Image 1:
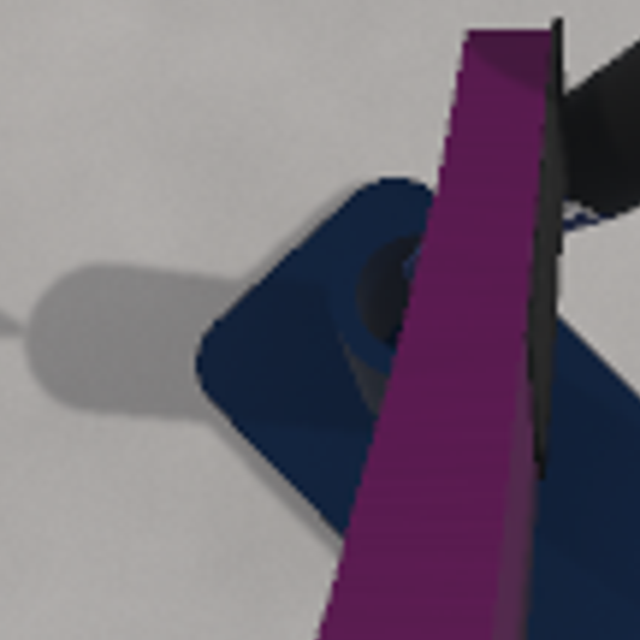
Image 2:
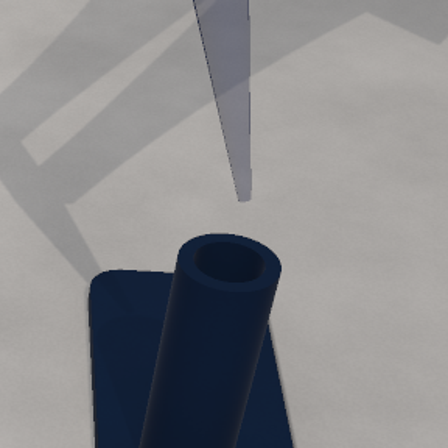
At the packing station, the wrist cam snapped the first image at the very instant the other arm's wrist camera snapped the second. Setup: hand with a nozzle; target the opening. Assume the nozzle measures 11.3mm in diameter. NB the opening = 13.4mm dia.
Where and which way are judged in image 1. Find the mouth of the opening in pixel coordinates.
(416, 293)
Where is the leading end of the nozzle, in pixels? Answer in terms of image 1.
(412, 270)
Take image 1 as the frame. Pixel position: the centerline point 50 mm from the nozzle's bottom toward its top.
(613, 143)
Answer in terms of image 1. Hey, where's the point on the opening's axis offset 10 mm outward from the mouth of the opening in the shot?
(413, 274)
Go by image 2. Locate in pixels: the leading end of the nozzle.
(244, 199)
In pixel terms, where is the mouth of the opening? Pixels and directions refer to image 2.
(229, 261)
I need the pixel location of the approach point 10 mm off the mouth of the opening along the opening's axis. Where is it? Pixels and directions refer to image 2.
(239, 216)
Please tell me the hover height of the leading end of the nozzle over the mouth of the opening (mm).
13.5 mm
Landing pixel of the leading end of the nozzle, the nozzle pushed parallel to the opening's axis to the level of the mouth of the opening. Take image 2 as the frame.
(230, 261)
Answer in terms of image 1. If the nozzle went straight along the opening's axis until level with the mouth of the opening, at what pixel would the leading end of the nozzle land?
(416, 296)
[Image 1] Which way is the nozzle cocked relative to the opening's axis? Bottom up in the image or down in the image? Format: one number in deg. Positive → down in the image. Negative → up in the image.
1
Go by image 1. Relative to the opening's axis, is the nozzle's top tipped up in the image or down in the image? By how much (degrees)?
Up, 1°
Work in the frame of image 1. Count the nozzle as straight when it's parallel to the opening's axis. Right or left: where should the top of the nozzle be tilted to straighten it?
left
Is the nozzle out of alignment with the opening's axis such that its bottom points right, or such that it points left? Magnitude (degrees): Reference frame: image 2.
Right, 18°
